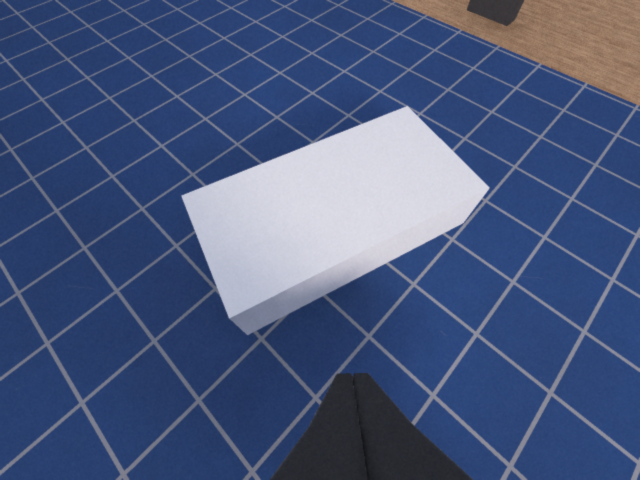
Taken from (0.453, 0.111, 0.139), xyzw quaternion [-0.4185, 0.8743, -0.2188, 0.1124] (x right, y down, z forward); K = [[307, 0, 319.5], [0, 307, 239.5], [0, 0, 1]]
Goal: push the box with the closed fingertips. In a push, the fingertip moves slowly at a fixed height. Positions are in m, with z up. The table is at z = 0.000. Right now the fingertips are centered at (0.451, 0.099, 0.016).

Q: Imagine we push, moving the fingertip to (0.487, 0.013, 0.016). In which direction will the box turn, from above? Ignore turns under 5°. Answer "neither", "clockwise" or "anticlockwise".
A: anticlockwise

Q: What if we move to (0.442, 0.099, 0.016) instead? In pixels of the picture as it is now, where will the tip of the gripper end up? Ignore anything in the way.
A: (371, 410)
